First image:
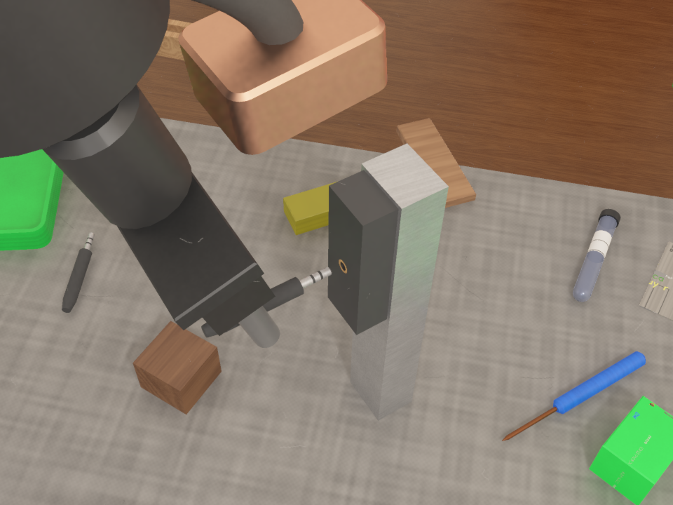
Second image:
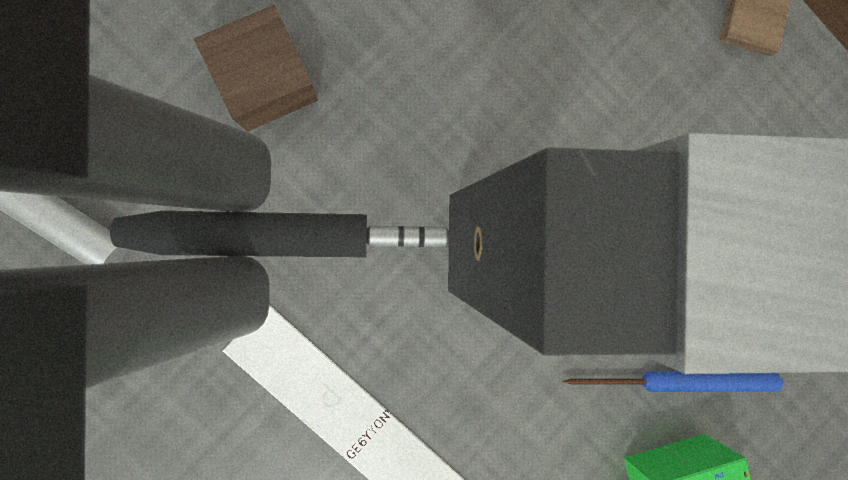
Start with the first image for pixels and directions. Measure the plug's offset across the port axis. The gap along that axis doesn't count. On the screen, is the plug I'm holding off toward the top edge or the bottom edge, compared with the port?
top

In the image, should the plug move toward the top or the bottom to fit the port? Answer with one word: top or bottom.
bottom

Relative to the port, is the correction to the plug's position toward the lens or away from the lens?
Toward the lens
